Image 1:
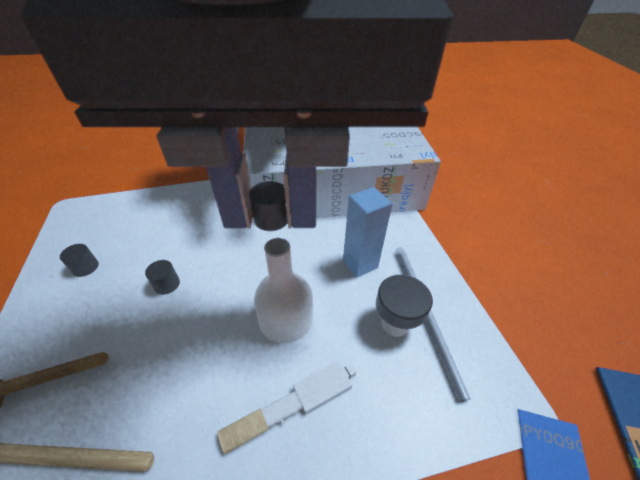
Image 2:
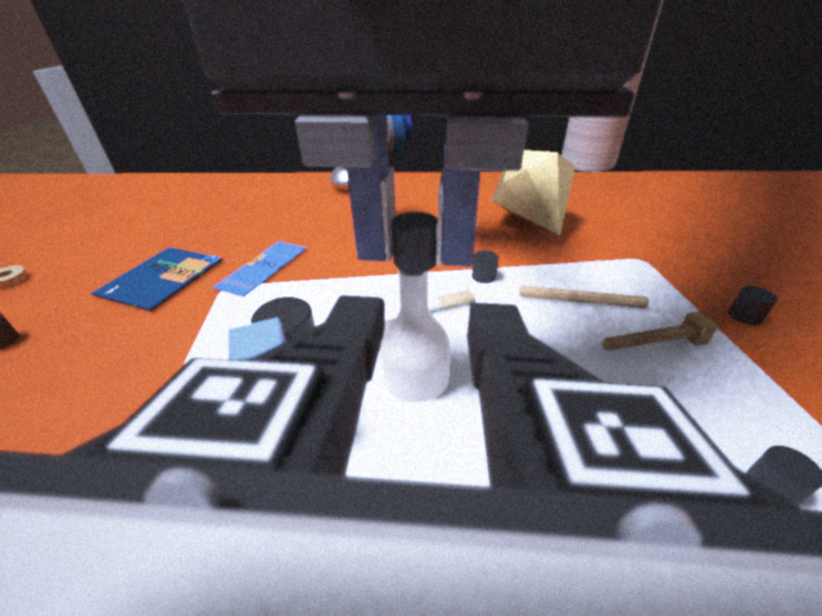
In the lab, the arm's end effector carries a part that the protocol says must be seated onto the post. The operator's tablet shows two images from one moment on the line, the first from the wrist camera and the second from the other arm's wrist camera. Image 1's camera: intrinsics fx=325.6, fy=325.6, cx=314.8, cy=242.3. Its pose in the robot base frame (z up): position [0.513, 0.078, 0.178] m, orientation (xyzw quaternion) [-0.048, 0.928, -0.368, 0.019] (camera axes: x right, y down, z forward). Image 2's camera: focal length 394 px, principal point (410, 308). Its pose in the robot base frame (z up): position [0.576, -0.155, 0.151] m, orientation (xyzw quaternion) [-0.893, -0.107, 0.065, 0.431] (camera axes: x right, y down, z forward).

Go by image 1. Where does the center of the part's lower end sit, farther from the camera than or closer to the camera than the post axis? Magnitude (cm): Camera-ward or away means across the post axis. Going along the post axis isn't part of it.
0.95 cm farther
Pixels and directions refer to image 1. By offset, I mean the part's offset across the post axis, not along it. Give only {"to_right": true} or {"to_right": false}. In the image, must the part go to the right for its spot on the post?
{"to_right": true}
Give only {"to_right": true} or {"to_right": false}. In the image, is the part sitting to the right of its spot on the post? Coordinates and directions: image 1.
{"to_right": false}
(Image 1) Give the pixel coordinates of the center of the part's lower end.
(271, 219)
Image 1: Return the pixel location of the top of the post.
(277, 246)
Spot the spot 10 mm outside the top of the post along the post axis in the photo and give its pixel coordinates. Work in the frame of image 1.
(275, 231)
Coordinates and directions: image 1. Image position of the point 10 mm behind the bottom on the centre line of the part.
(269, 203)
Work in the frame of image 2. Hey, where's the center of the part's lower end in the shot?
(415, 261)
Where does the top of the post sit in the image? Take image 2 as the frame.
(413, 267)
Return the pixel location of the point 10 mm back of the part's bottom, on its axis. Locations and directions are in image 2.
(415, 237)
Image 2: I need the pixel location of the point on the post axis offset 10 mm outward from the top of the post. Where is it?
(412, 246)
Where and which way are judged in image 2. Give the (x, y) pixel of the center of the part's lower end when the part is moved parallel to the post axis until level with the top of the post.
(416, 281)
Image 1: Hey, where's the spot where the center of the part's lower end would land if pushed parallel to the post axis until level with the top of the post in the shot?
(273, 232)
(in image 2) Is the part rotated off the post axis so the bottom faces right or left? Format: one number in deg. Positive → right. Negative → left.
0
